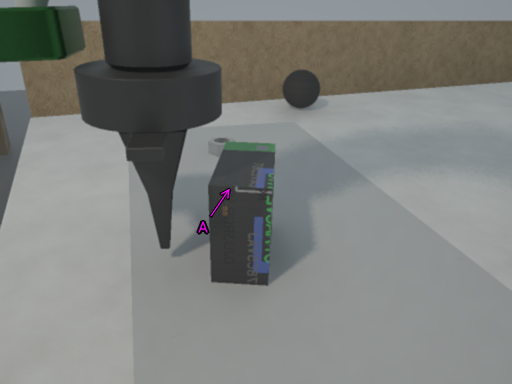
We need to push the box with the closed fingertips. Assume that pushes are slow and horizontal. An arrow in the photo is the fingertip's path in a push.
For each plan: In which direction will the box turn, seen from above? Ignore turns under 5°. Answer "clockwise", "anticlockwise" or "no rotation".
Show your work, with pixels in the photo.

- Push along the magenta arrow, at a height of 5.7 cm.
Center of mass: (245, 208)
Path: (210, 215) to (228, 189)
Looking along the push, its line passes 0.3 cm left of the center of mass.
That leaves almost no lever to turn it.
Answer: no rotation
